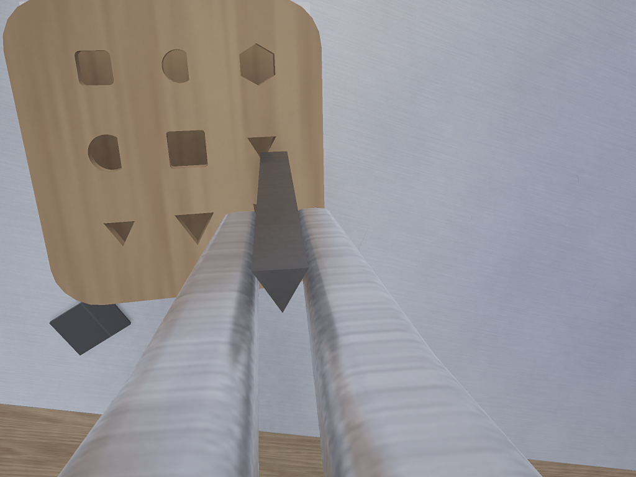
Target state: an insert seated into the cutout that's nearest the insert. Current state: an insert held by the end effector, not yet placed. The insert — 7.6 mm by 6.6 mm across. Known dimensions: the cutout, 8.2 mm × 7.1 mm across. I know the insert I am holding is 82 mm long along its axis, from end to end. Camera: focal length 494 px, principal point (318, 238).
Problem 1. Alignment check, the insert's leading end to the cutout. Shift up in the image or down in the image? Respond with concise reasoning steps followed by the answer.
Tip at (274, 159), cutout at (262, 145)
Gap along the axis ≈ 0.5 mm
Pushed straight in, it lands at (274, 158)
Its miss has a component of 13.6 px down in the image
Scale that way ≈ 3.49 px/mm
Offset = 13.6 / 3.49 = 3.9 mm
Final answer: up

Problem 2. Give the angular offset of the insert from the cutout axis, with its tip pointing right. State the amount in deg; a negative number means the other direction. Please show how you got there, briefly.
Tip at (274, 159)
50 mm back along its center line: (277, 212)
If it were straight, that would be at (305, 202)
The difference has a component of 27.8 px left
At about 5.11 px/mm, that's 27.8 / 5.11 = 5.4 mm
Its back end leans asin(5.4 / 50) = 6° that way, so its tip points right
Final answer: +6

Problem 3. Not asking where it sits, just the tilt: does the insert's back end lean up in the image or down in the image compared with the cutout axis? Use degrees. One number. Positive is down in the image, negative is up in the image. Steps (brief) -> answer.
Tip at (274, 159)
50 mm back along its center line: (277, 212)
If it were straight, that would be at (305, 202)
The difference has a component of 8.6 px down in the image
At about 4.98 px/mm, that's 8.6 / 4.98 = 1.7 mm
Its back end leans asin(1.7 / 50) = 2° that way, so its tip points up in the image
Final answer: +2

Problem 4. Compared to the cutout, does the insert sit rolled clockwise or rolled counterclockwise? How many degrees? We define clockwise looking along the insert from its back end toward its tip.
0°

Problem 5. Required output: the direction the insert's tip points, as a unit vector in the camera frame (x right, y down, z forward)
[-0.09, -0.36, 0.93]

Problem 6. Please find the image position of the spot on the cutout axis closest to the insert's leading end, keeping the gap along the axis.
(262, 145)
